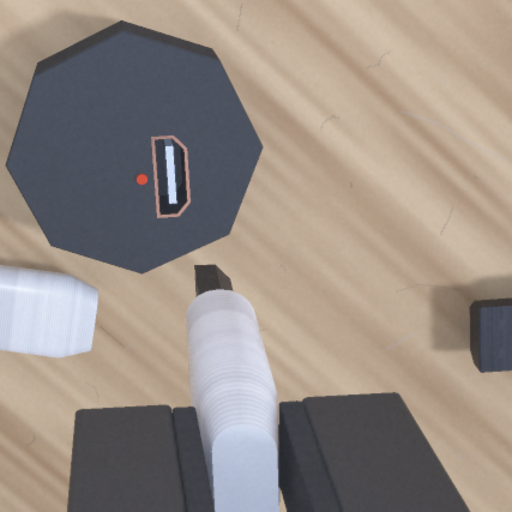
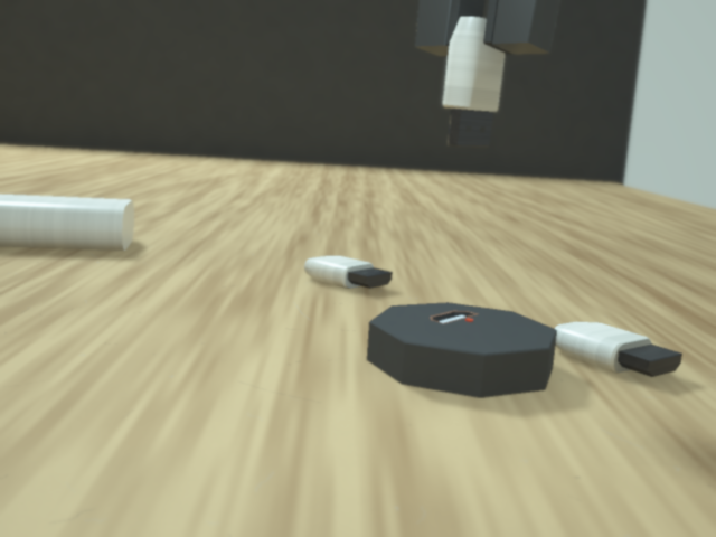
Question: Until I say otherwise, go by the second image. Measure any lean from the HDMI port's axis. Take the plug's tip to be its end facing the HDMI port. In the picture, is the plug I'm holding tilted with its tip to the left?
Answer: Yes
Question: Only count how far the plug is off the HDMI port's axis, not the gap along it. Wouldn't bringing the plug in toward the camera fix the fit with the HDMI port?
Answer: Yes
